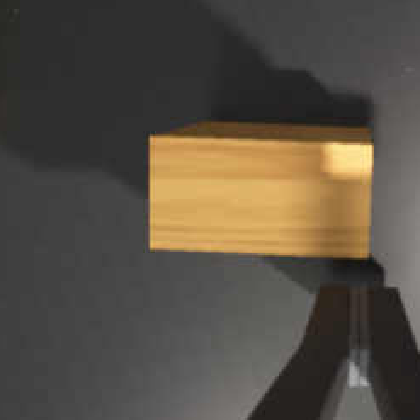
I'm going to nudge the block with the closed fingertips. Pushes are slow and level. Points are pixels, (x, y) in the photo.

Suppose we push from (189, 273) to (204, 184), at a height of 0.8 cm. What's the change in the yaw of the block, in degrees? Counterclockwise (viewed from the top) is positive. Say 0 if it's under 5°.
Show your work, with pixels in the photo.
In the photo, it goes mostly up.
The center of mass is at (274, 179). Projected to the push's height, it's at (281, 171).
The push's line passes left of the center of mass.
Pushing up, left of the center of mass, turns it clockwise.
Answer: -19
